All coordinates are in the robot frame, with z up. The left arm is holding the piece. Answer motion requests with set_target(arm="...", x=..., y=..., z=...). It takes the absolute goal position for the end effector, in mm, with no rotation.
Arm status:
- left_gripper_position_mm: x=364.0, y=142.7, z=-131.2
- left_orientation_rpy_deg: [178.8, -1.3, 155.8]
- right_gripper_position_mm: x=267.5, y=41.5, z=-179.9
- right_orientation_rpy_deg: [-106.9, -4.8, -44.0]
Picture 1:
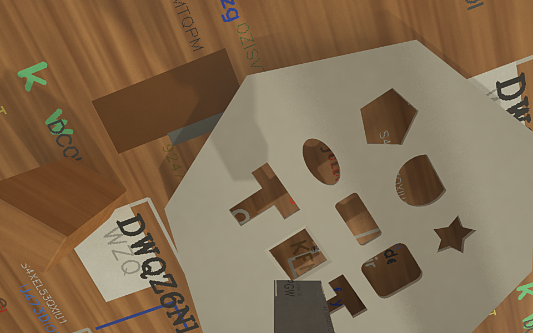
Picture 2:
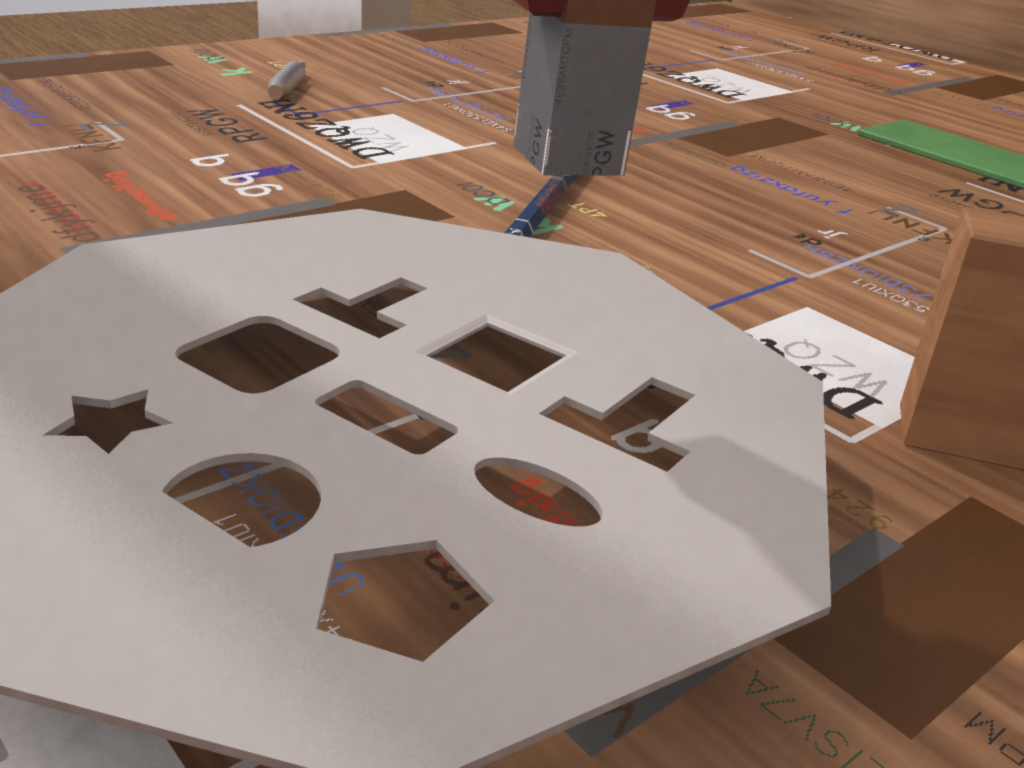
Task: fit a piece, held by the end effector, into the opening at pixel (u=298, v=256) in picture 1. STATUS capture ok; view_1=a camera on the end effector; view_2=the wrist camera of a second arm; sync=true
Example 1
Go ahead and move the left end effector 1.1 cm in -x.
set_target(arm="left", x=353.0, y=142.7, z=-131.2)
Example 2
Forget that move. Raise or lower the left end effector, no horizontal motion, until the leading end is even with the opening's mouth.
set_target(arm="left", x=364.0, y=142.7, z=-175.3)
